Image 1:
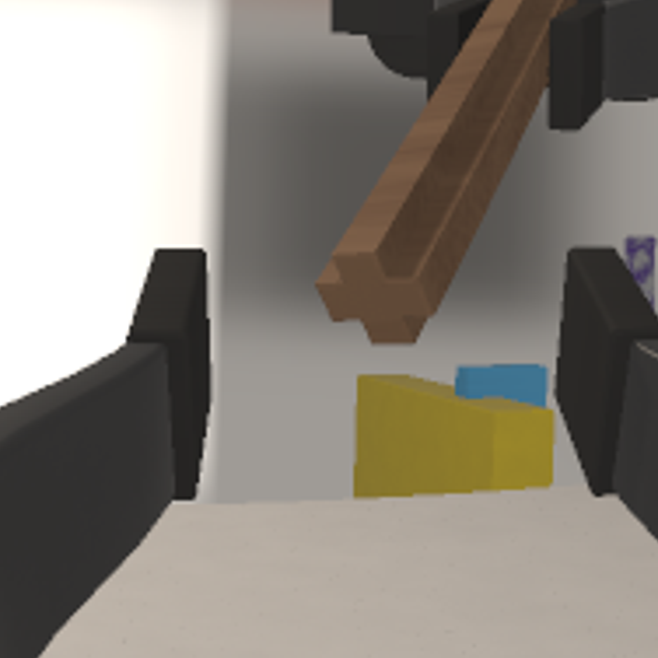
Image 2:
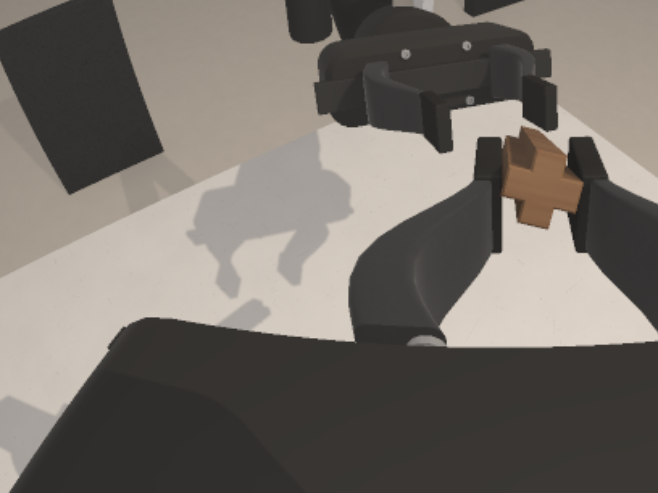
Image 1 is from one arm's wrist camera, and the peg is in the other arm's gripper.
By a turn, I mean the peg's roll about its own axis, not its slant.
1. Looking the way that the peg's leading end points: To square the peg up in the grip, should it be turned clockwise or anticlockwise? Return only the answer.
Anticlockwise
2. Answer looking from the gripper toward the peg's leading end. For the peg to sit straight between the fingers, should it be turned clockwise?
No
